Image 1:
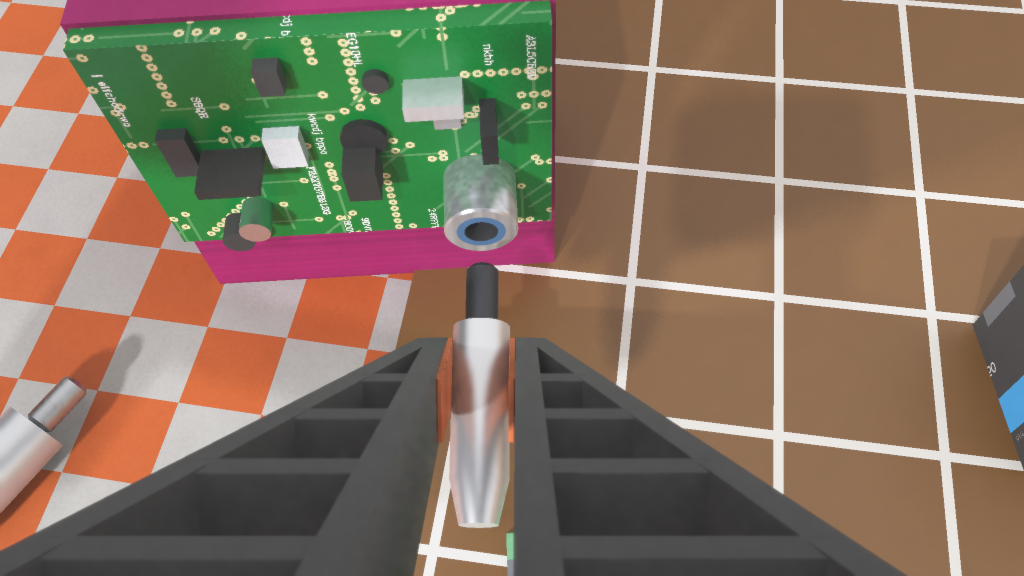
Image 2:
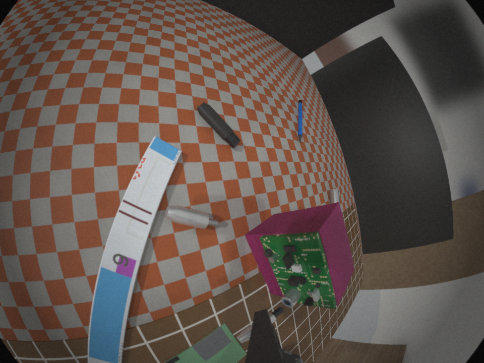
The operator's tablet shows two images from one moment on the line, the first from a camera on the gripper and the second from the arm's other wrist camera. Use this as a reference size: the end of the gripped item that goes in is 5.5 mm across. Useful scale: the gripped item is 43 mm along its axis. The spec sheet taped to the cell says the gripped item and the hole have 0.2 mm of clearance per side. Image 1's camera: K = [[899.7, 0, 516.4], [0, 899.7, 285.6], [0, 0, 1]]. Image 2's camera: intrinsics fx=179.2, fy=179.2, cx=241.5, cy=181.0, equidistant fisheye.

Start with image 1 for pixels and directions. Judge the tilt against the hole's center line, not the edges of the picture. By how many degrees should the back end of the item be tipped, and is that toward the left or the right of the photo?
3°, toward the right.
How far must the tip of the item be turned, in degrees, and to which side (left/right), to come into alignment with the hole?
3 degrees, left
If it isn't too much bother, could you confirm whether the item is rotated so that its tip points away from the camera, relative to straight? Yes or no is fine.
No
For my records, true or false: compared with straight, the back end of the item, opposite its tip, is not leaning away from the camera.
False
